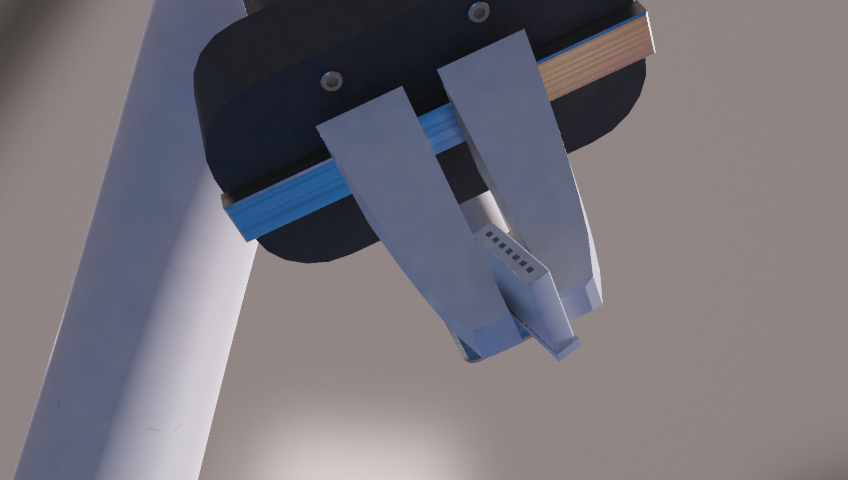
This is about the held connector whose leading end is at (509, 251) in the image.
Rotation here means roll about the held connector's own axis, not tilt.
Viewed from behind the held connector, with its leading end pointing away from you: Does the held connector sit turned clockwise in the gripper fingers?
yes
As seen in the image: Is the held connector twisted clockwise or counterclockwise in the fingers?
counterclockwise
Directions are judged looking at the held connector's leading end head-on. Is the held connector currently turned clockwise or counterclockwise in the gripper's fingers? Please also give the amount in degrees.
16.2° counterclockwise
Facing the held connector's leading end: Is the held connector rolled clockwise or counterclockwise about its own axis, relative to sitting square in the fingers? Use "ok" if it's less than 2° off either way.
counterclockwise
